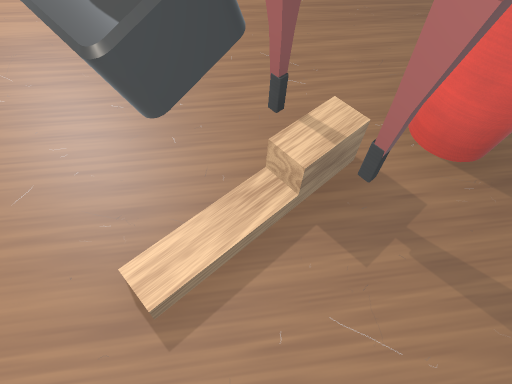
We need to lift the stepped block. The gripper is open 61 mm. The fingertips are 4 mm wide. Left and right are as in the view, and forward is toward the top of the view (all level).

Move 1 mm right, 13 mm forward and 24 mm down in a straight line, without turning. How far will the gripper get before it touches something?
All the way
